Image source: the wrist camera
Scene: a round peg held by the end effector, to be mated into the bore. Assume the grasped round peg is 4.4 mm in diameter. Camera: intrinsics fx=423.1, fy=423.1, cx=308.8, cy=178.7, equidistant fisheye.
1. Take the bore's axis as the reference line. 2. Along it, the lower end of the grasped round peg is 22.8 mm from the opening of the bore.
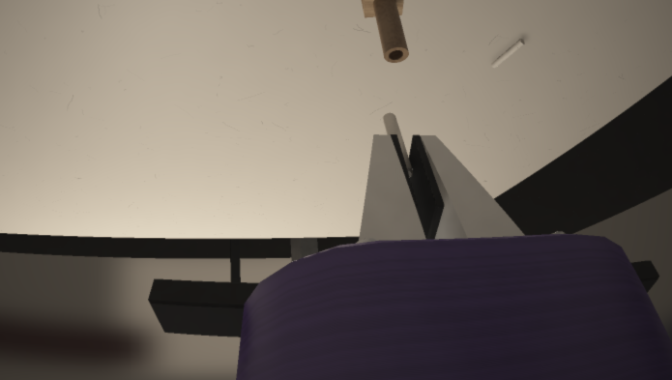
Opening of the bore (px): (396, 55)
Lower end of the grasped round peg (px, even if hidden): (389, 117)
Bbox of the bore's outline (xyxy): [389, 50, 403, 59]
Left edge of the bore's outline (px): (389, 56)
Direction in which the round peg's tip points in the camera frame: [0.00, -0.63, 0.77]
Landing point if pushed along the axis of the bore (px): (379, 62)
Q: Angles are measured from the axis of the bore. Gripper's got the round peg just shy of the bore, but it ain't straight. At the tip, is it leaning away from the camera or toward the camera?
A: Away
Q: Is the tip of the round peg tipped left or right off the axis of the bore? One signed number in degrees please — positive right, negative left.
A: -5
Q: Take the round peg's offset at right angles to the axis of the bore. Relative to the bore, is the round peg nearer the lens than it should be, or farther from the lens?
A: Farther
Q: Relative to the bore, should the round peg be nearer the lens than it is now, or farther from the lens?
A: Nearer
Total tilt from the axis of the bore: 29 degrees
